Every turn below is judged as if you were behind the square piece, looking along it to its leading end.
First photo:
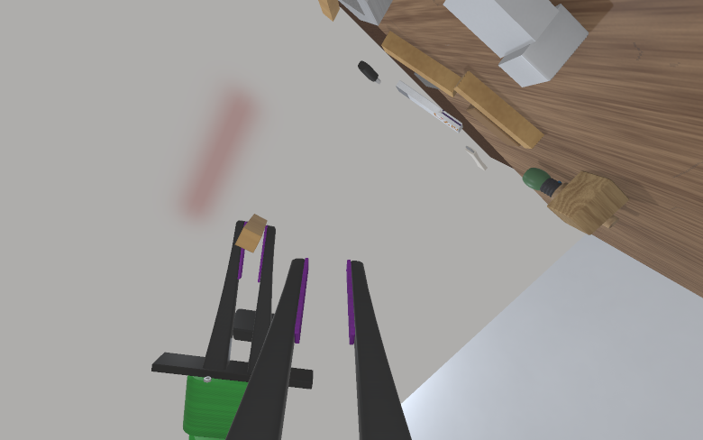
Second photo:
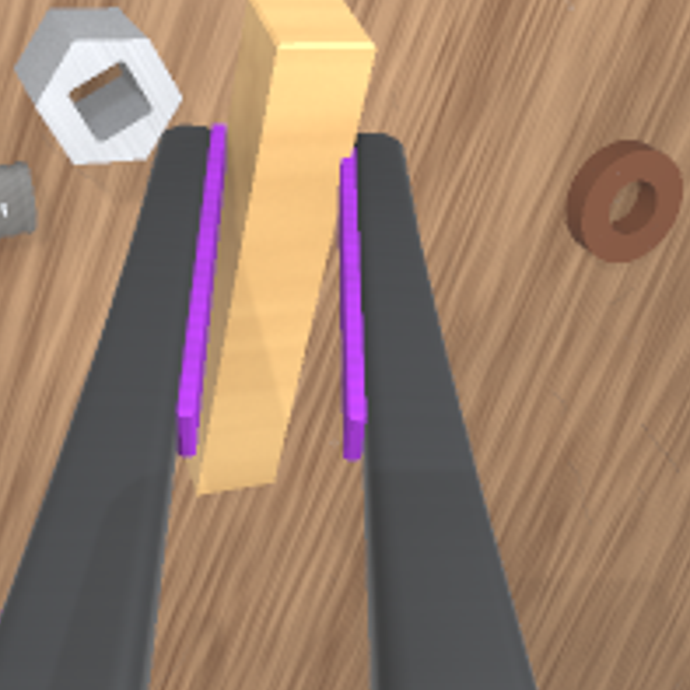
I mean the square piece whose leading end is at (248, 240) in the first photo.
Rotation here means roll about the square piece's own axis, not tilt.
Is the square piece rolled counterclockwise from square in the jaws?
Yes

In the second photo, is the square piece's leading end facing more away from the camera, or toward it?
Away
